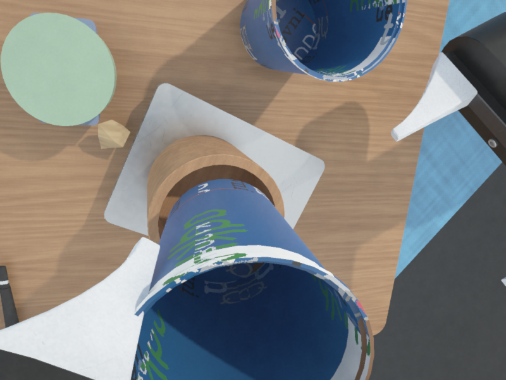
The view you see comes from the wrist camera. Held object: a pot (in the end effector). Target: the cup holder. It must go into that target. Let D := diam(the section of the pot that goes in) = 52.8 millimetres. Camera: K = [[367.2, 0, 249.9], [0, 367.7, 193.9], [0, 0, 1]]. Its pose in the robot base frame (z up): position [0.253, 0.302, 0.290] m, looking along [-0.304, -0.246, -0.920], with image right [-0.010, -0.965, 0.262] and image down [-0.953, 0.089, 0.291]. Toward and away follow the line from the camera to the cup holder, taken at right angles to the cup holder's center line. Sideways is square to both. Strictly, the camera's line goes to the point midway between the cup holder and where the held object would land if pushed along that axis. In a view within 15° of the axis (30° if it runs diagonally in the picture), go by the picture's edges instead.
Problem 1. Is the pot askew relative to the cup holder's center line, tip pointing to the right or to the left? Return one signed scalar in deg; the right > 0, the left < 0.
6.9
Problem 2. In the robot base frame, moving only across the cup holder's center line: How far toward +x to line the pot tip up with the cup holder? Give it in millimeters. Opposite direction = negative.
3
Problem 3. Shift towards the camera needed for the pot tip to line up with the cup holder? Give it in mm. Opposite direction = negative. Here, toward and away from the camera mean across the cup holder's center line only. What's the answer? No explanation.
3
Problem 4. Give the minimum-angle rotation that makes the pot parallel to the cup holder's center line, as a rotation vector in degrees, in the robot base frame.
[7, 1, 0]
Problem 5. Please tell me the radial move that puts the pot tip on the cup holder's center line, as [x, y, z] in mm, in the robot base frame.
[2.5, 0.4, 0.0]
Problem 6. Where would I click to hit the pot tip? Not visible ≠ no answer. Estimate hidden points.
(223, 233)
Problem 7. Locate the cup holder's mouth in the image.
(219, 223)
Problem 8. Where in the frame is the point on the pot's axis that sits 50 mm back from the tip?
(234, 296)
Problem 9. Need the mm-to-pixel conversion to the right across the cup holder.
2.1
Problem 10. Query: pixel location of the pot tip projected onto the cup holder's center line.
(222, 228)
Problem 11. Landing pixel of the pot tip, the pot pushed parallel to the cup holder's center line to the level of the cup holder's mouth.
(220, 227)
